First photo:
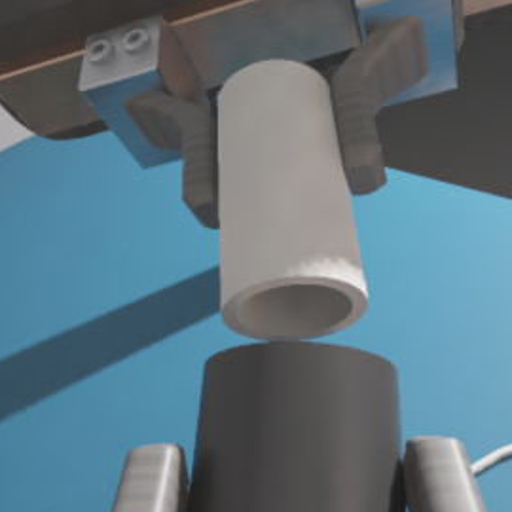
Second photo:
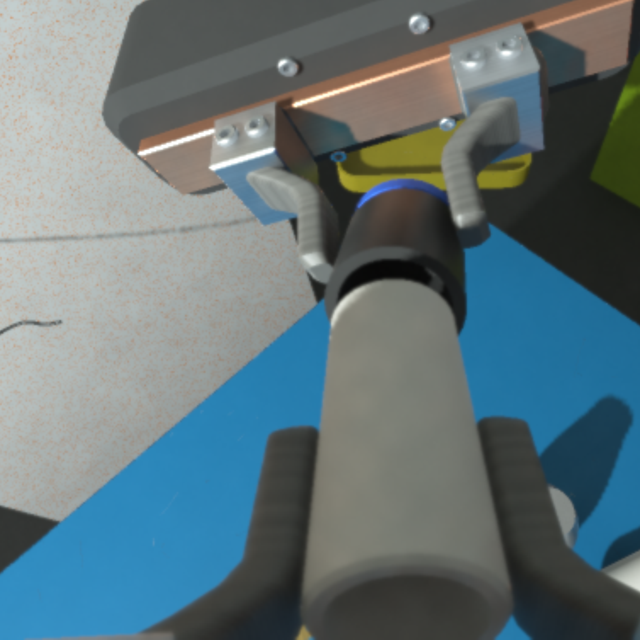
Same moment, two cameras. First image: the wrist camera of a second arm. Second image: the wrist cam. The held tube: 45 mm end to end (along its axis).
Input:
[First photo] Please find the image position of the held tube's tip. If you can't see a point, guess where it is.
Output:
[294, 312]
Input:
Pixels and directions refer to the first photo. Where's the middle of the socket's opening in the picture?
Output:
[300, 373]
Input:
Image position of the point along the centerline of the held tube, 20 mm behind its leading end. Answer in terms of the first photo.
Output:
[284, 206]
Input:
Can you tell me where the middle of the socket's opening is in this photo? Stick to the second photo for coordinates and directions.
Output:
[394, 308]
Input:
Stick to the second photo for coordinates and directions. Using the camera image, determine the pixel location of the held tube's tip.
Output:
[392, 330]
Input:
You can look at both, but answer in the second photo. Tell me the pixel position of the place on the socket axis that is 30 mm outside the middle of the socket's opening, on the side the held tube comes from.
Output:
[374, 433]
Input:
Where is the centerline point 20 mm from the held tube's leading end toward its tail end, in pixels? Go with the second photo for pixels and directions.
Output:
[397, 421]
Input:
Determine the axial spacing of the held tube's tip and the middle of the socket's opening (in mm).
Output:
9.0
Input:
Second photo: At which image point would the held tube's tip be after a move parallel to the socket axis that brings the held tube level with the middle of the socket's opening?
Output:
[397, 300]
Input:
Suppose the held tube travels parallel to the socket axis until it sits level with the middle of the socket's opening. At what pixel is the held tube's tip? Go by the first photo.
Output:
[292, 370]
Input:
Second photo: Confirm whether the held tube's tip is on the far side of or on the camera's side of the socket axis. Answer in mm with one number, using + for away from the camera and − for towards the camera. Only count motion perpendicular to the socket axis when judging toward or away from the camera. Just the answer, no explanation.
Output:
-1.9
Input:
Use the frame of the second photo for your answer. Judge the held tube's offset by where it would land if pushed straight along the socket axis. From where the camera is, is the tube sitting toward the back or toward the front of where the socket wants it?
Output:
front
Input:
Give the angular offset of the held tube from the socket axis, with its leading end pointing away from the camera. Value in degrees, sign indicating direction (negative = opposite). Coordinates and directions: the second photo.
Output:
0
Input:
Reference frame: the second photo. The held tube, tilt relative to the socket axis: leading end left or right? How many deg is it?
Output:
8° left
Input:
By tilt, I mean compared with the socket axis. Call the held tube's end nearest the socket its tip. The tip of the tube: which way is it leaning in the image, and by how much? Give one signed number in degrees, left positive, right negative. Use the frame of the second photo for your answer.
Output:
8°
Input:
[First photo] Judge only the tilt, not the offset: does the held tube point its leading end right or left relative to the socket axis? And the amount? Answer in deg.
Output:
7° right
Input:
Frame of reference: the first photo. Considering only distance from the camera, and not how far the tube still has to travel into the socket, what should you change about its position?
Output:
Move it farther from the camera
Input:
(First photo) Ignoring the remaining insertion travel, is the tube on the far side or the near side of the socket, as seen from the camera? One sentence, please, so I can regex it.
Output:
It is on the near side.
